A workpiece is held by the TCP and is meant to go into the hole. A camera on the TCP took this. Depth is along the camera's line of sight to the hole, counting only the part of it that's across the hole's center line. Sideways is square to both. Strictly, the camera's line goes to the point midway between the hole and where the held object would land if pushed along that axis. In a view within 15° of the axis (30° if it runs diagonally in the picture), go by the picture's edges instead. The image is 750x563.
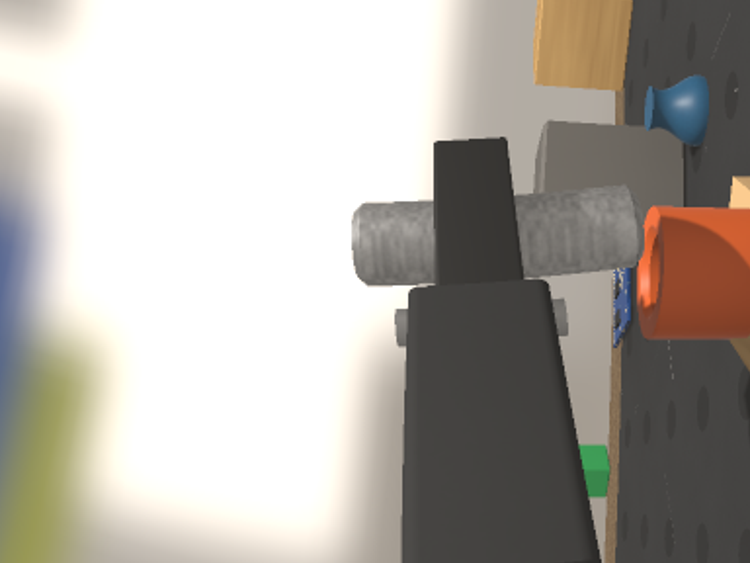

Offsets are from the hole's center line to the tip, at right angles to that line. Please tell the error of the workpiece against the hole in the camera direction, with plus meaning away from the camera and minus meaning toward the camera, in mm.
-14 mm
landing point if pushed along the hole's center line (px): (667, 226)
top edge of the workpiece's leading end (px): (634, 192)
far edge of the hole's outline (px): (642, 271)
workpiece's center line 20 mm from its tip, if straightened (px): (519, 218)
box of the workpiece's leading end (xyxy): [631, 192, 644, 257]
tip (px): (637, 225)
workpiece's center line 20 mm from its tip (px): (519, 236)
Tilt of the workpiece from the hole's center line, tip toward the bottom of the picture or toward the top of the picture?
up
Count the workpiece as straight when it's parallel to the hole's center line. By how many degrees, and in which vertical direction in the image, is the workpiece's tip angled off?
9° up
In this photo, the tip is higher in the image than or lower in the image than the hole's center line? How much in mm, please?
9 mm higher
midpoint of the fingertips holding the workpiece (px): (475, 202)
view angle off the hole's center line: 79°
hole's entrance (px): (649, 272)
